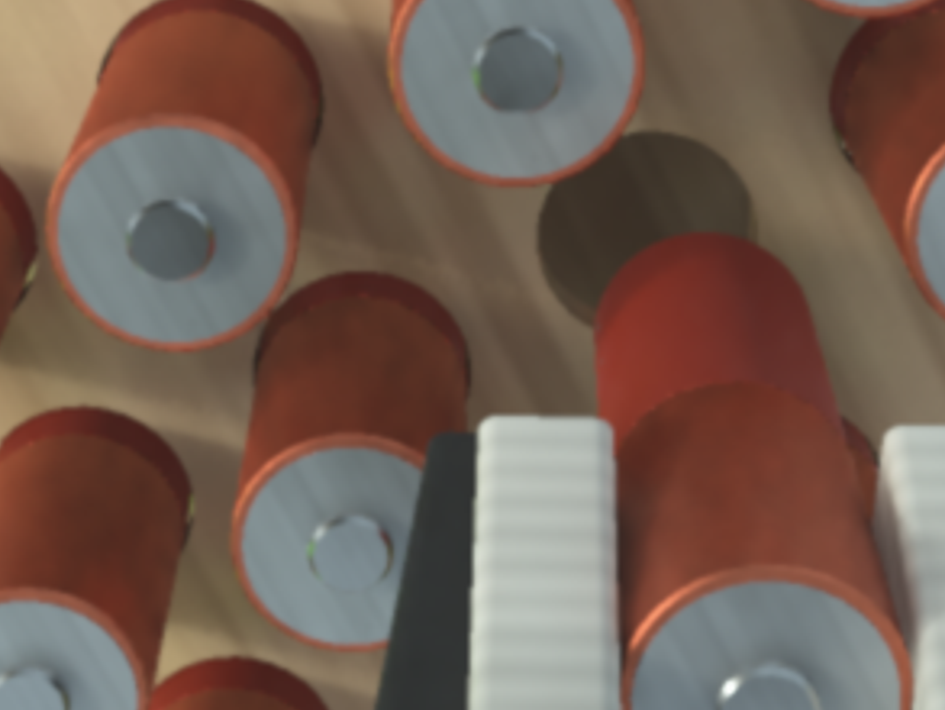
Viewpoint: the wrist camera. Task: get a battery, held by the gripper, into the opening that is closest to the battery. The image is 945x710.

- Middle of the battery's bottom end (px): (702, 333)
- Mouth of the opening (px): (647, 237)
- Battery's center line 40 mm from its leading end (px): (749, 608)
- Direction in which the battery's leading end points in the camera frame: [0.01, -0.34, 0.94]
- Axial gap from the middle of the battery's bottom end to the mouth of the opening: 8 mm
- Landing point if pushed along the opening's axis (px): (691, 291)
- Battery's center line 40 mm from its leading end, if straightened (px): (778, 611)
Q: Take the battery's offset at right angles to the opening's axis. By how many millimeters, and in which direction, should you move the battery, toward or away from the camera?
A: 5 mm toward the camera
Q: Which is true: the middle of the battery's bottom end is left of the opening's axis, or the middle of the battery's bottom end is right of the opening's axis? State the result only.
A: Right
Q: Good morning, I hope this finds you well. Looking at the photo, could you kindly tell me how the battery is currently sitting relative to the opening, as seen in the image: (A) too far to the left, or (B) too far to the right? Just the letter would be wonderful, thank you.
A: B
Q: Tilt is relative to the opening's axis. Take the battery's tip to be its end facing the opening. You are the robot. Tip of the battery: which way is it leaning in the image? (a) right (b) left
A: a
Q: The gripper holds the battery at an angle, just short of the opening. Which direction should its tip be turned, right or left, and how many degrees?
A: Left, 2 degrees
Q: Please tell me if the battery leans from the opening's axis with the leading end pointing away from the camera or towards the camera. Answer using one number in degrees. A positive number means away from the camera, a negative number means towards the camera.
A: 1
